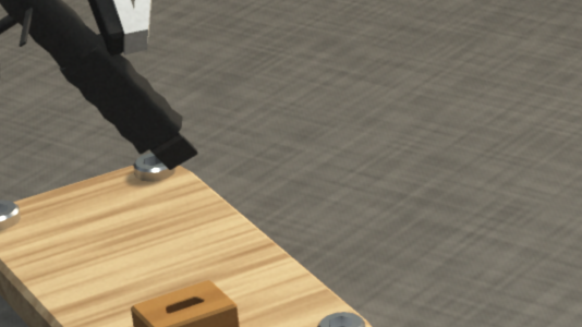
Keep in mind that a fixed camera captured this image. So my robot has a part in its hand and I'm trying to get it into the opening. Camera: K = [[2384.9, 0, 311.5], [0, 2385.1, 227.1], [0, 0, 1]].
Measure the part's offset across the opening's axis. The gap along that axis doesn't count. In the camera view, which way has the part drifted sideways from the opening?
To the right
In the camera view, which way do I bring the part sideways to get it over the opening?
To the left
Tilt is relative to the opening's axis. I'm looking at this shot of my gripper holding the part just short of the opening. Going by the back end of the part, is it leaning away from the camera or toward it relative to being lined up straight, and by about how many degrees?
Toward the camera, 6.3°
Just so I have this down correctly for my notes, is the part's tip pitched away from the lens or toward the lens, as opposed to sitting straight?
Away
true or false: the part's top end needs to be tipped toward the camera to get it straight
false
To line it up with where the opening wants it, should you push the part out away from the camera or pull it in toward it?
Pull in
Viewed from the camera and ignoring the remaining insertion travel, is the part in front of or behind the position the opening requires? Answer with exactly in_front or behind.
behind
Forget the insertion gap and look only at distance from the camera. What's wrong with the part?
Too far from the camera.
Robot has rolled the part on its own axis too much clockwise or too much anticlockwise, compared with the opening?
clockwise
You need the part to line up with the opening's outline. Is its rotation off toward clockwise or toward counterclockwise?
It's off toward clockwise.
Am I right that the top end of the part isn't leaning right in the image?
Yes
